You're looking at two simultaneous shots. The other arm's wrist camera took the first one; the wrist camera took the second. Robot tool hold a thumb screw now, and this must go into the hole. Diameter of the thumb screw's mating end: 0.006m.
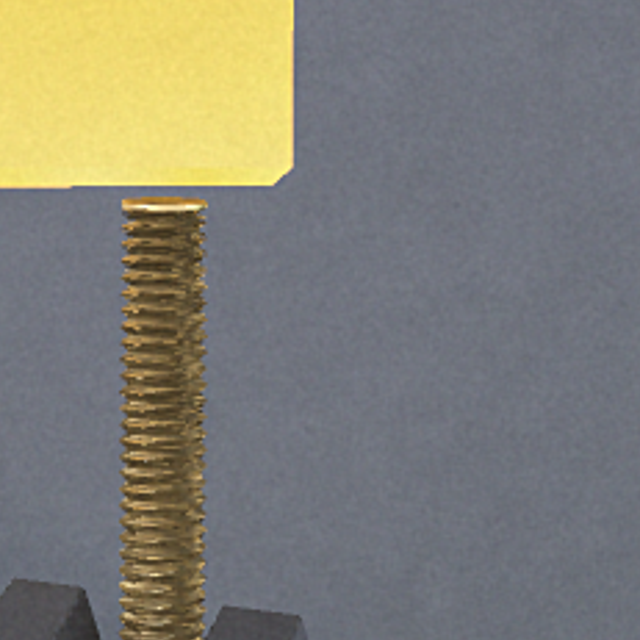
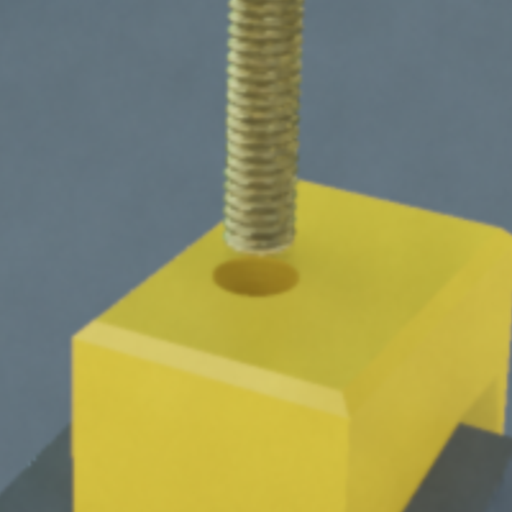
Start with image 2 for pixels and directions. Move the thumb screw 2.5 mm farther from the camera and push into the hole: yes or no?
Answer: No. That move goes the wrong way. Shift the thumb screw 2.5 mm closer to the camera. Then push it straight in.
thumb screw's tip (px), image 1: (164, 199)
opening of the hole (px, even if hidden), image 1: (149, 172)
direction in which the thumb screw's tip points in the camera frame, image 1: [0.00, -1.00, -0.06]
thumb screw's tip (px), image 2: (259, 240)
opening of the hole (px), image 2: (255, 276)
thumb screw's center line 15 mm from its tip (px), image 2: (264, 67)
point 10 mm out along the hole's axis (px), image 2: (258, 161)
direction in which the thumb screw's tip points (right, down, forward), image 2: [-0.03, 0.93, 0.35]
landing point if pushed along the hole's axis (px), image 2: (258, 261)
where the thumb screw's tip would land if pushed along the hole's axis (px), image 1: (164, 170)
